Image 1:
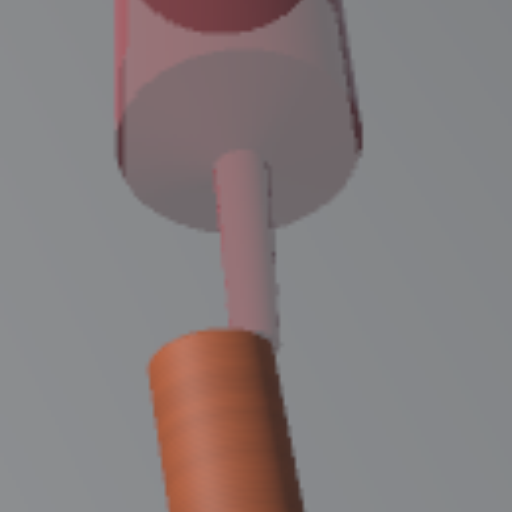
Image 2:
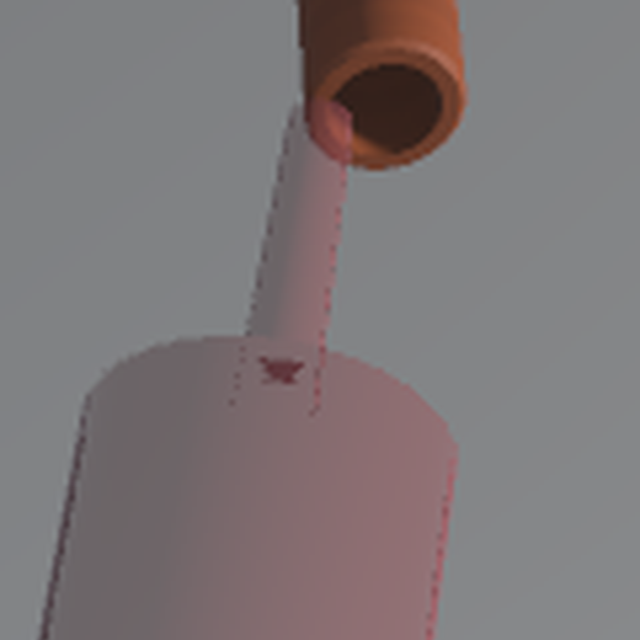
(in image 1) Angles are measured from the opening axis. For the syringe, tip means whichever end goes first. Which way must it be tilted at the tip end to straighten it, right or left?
right

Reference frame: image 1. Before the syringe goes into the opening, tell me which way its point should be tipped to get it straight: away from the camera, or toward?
Away

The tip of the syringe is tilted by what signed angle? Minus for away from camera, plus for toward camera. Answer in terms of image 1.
+12°

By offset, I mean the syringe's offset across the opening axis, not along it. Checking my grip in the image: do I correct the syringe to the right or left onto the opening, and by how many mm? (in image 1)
Left, 3.8 mm

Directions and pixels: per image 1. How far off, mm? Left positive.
-3.8 mm

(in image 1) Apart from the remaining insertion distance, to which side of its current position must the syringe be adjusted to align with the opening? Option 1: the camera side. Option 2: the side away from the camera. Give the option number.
1
